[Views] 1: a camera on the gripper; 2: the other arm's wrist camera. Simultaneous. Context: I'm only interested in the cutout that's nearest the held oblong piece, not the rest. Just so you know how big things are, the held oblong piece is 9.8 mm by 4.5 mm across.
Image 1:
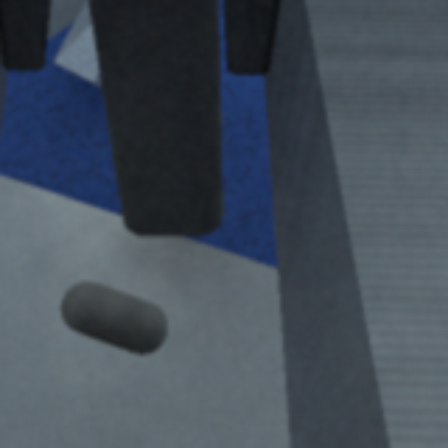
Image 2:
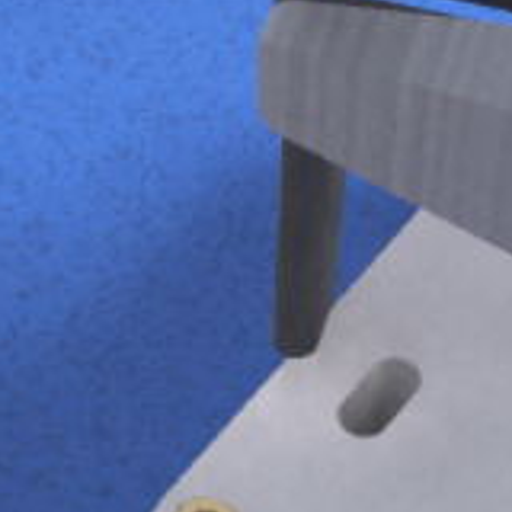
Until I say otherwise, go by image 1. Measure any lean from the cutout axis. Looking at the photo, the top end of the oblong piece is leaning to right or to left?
left
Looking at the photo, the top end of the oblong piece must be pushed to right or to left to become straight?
right
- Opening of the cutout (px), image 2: x=379, y=396
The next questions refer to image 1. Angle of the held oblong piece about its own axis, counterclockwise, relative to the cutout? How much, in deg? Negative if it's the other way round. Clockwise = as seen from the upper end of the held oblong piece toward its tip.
+19
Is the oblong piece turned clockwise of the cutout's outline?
No.
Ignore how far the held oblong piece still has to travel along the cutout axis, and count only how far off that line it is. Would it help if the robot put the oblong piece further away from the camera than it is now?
No
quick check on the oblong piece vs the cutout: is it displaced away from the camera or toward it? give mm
away from the camera, 9 mm
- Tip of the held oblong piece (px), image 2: x=303, y=317
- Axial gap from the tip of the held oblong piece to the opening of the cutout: 2 mm
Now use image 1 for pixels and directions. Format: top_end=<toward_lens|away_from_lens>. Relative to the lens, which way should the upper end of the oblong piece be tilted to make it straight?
top_end=away_from_lens
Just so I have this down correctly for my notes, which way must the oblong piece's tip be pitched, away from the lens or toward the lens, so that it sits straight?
Toward
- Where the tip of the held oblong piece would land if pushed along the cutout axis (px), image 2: x=303, y=328
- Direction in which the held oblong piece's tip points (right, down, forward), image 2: [0.04, 0.61, 0.79]
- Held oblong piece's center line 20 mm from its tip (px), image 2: x=311, y=196
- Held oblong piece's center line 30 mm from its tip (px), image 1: x=156, y=27
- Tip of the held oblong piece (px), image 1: x=172, y=215
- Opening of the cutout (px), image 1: x=114, y=317
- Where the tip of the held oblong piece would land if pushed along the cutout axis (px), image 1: x=172, y=225
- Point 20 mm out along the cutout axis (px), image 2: x=389, y=263
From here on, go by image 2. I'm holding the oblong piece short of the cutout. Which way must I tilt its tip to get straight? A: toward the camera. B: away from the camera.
A
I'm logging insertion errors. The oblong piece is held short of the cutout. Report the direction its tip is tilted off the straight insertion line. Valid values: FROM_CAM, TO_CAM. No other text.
FROM_CAM
